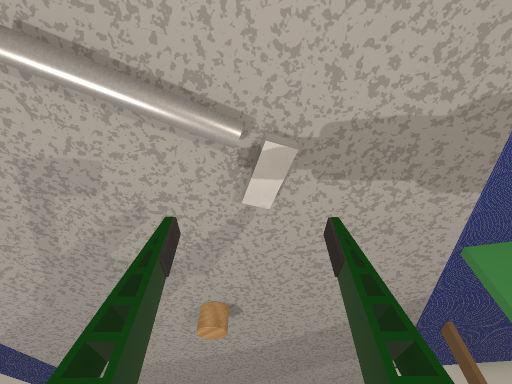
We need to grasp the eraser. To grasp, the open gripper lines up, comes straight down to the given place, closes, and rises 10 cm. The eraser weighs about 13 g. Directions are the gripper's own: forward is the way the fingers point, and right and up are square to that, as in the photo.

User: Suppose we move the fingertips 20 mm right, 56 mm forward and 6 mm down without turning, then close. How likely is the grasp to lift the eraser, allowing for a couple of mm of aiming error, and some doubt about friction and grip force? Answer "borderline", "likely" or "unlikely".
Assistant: likely
